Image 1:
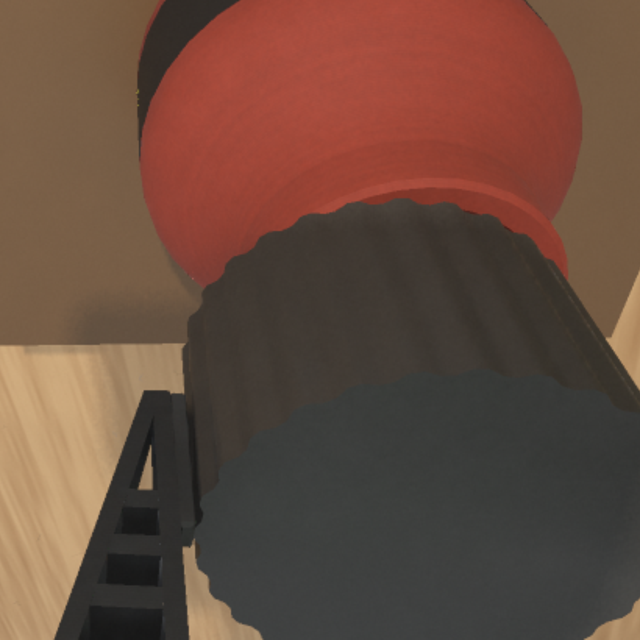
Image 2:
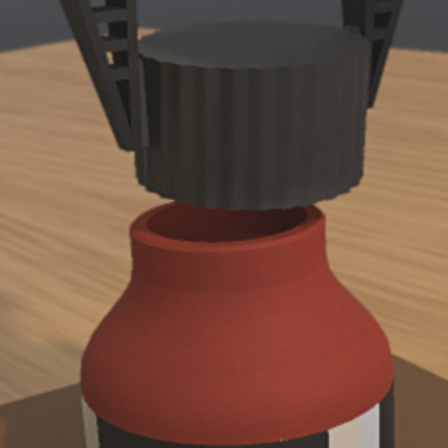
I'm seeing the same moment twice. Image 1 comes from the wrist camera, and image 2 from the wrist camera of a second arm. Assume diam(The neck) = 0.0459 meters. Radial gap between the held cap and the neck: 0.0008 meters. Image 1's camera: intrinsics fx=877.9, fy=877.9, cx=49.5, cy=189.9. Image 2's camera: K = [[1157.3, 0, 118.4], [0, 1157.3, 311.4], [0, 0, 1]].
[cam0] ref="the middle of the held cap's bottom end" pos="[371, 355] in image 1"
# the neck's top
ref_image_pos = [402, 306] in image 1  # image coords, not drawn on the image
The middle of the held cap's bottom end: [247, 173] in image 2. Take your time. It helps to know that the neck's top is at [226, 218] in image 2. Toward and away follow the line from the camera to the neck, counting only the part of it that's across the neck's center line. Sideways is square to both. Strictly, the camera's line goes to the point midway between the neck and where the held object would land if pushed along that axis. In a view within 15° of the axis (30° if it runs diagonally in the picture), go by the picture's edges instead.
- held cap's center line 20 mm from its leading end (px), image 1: [408, 469]
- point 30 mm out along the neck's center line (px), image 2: [219, 89]
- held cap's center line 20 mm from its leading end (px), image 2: [249, 88]
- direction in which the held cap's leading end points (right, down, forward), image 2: [0.03, 0.91, 0.41]
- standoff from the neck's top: 9.5 mm
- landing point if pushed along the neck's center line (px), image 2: [249, 212]
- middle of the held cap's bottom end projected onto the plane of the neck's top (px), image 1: [356, 307]
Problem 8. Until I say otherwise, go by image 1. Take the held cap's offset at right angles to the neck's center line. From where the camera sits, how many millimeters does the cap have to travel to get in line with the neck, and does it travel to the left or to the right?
6.3 mm, to the right
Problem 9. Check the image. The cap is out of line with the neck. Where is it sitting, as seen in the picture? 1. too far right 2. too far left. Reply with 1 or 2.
2
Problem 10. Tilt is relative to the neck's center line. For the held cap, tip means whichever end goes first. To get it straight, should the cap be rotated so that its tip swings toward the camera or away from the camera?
Toward the camera
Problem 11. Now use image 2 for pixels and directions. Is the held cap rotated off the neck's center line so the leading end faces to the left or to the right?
left
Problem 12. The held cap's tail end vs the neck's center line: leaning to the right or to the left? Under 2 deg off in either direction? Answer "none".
right
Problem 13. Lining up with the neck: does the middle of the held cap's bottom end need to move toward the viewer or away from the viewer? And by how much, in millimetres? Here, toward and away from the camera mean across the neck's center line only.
toward, 3.6 mm
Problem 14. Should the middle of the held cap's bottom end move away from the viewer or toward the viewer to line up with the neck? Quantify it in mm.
toward, 3.6 mm
